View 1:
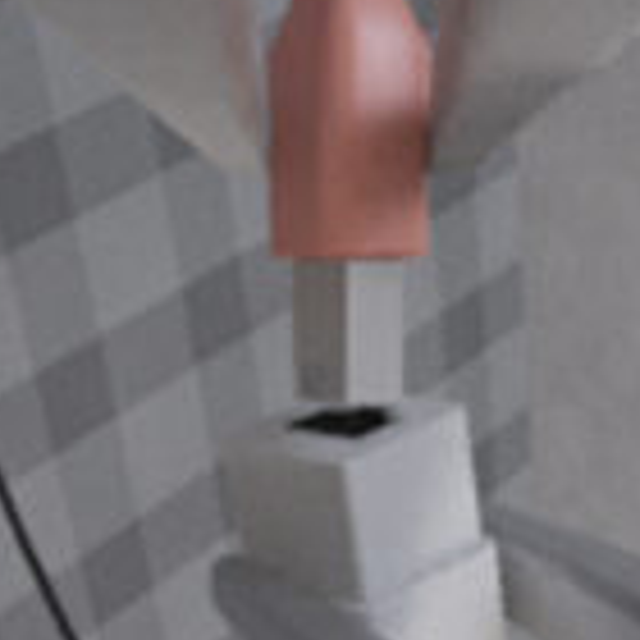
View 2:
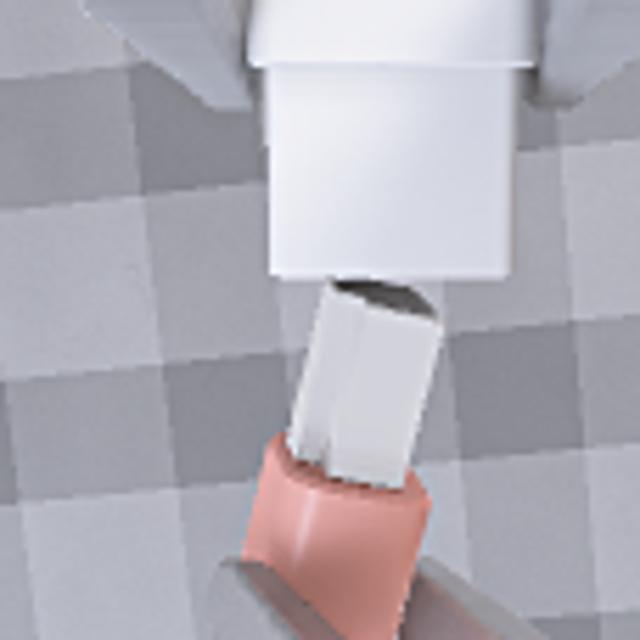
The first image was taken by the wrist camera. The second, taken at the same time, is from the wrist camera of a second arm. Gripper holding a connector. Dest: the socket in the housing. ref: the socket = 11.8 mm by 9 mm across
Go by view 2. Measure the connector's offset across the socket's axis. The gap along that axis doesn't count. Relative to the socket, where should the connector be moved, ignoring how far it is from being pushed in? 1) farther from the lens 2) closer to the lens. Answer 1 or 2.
1
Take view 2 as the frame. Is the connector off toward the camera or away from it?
toward
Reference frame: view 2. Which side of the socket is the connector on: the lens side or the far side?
the lens side
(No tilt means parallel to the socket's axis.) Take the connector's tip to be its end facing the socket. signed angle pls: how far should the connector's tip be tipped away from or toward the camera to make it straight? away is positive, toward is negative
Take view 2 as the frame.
+3°
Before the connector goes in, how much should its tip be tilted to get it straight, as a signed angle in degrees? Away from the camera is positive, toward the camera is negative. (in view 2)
+3°
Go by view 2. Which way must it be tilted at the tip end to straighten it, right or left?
left
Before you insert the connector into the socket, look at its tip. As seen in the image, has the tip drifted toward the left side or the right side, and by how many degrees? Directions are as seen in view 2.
The right side, 14 degrees
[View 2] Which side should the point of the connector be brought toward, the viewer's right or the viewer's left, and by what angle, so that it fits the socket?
The viewer's left, 14°
